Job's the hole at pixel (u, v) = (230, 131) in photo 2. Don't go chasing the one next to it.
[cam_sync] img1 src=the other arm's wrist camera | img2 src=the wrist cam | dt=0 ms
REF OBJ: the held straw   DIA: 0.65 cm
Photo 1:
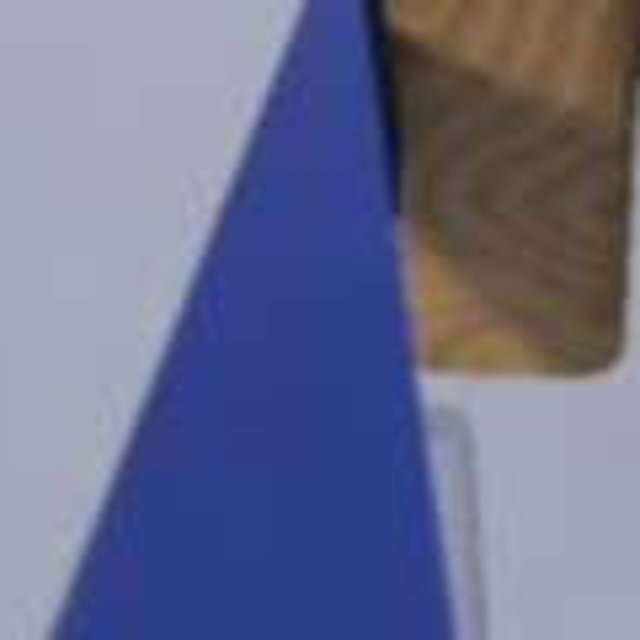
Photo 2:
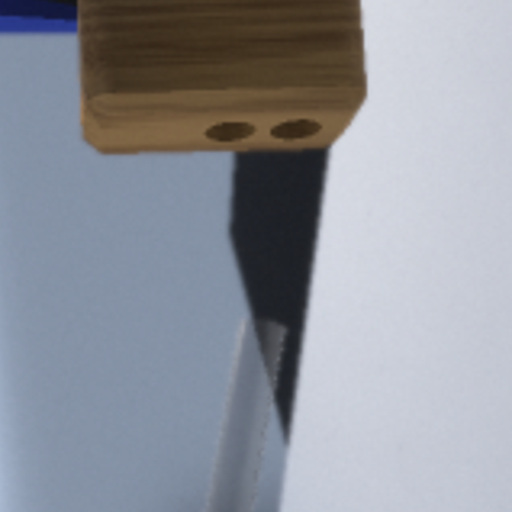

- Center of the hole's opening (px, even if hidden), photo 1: (500, 220)
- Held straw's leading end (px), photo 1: (438, 422)
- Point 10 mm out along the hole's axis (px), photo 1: (498, 307)
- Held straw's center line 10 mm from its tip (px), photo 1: (445, 517)
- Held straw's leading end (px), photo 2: (261, 327)
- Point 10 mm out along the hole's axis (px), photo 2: (234, 198)
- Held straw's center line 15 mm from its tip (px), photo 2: (244, 425)
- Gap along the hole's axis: 27.7 mm
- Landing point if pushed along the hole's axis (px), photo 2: (250, 144)
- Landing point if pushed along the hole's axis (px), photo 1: (442, 189)
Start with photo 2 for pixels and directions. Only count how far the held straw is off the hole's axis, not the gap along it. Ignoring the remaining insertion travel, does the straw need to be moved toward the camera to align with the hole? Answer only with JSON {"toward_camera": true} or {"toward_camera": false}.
{"toward_camera": true}
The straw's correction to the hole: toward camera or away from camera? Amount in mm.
Toward camera, 5.8 mm.
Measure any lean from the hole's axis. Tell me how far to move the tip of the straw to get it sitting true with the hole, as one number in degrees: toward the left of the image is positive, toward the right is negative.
13°
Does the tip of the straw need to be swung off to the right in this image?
No.
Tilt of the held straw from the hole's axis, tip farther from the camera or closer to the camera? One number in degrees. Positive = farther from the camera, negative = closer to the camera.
7
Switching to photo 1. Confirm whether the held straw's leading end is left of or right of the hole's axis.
Left
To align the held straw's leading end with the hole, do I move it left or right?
Right
